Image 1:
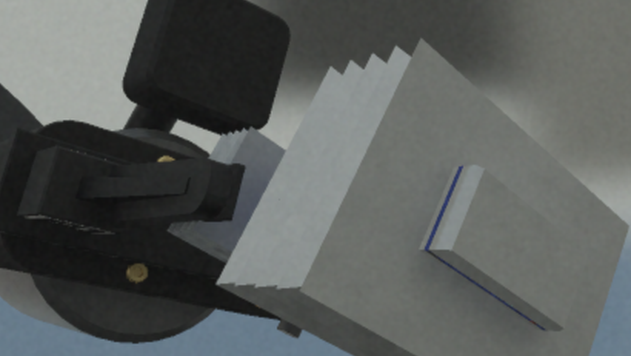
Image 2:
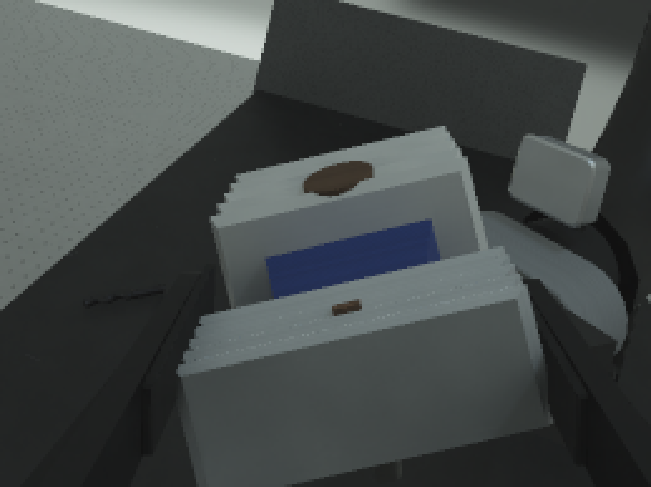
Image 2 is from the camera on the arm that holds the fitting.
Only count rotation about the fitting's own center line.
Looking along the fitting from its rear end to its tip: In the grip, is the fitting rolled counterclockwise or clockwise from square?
Counterclockwise
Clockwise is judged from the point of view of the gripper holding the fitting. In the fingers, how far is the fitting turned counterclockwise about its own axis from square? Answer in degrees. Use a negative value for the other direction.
+15
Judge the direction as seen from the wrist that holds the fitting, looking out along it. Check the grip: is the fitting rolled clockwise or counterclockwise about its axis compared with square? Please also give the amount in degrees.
15° counterclockwise
